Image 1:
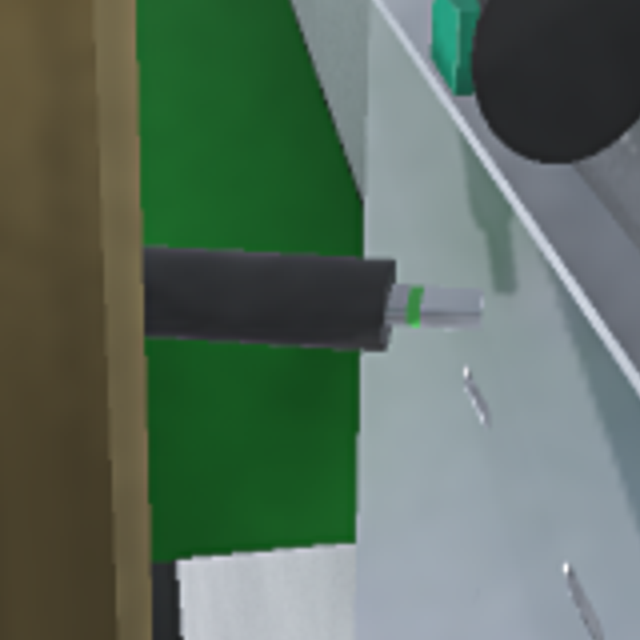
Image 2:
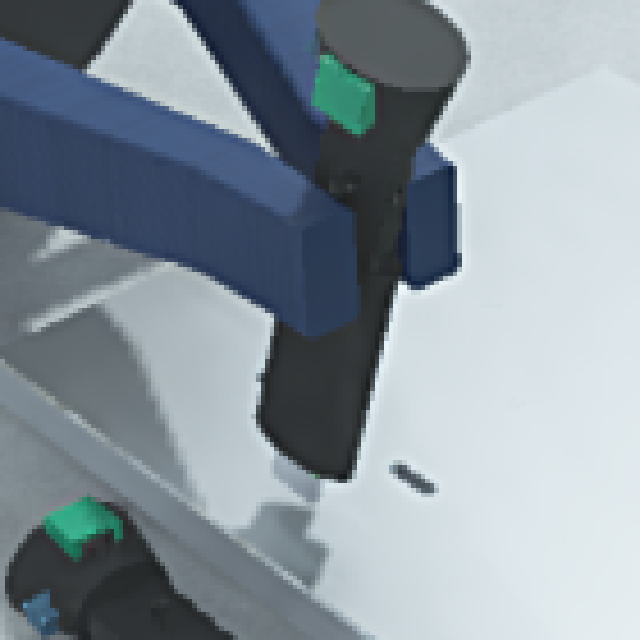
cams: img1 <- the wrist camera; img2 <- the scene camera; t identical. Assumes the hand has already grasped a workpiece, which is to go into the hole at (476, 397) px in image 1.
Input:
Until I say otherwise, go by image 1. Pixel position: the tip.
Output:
x=482, y=309

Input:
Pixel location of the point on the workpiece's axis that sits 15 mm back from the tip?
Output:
x=260, y=296

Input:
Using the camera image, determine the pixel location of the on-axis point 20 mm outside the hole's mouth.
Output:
x=202, y=422

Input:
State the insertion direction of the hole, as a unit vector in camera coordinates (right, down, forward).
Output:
[0.99, -0.06, 0.11]

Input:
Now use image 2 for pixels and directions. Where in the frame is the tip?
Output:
x=295, y=486

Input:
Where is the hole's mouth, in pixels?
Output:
x=413, y=479

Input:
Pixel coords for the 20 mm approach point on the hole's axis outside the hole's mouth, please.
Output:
x=400, y=308

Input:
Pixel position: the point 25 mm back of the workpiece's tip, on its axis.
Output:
x=333, y=311

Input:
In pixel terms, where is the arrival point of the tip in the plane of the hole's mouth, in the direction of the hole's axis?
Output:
x=296, y=500

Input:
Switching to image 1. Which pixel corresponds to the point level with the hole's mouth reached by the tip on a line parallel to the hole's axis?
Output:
x=506, y=307

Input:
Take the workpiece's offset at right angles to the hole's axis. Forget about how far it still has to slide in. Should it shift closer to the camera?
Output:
No

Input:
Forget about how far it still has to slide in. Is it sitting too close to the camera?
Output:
Yes

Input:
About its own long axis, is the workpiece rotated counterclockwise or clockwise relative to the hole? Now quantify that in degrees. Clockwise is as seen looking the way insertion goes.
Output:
12° counterclockwise

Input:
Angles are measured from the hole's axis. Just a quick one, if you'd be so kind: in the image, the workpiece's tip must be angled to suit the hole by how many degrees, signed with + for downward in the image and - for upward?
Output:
-9°

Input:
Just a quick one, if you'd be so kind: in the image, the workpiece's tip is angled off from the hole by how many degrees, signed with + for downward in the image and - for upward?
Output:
+9°

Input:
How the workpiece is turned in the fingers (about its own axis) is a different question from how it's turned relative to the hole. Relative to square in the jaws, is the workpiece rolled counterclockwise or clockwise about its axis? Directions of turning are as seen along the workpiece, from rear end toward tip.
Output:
Counterclockwise

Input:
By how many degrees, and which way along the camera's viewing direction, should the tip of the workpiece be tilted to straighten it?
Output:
16° away from the camera
